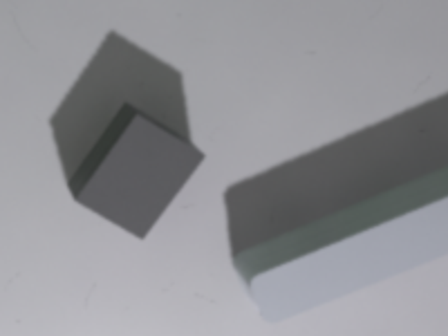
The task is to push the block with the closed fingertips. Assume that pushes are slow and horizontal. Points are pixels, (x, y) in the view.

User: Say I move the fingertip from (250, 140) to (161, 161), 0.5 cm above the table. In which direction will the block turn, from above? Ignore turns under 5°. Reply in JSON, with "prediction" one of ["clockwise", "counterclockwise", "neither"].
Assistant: {"prediction": "counterclockwise"}
